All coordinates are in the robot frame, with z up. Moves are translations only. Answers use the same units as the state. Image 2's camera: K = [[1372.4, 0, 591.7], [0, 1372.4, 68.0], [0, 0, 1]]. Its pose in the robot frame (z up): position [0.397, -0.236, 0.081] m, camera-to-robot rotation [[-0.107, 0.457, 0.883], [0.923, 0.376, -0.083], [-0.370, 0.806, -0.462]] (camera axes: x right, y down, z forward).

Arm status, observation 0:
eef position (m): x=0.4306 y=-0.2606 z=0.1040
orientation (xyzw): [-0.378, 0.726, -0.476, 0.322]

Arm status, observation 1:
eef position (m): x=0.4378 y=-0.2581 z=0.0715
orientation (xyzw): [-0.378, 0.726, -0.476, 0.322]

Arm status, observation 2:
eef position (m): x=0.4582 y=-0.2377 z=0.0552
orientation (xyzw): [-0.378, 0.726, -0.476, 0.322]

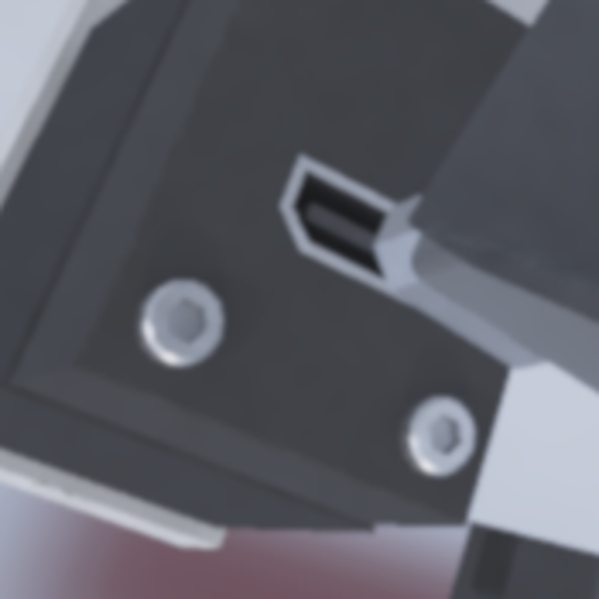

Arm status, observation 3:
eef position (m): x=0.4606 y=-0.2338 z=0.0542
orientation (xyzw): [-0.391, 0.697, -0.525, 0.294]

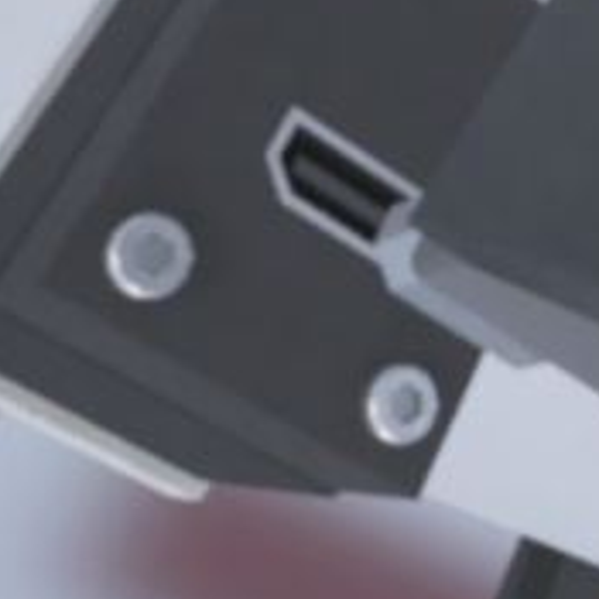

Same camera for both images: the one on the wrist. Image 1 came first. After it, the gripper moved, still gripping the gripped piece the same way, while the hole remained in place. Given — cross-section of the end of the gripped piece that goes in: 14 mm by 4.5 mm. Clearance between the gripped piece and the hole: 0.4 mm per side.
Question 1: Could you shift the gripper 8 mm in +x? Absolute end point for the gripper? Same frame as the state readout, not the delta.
x=0.4686 y=-0.2338 z=0.0542

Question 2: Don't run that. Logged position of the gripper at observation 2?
x=0.4582 y=-0.2377 z=0.0552

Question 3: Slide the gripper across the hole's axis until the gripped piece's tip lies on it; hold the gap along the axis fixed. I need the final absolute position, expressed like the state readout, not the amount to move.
x=0.4606 y=-0.2339 z=0.0435

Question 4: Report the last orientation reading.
[-0.391, 0.697, -0.525, 0.294]
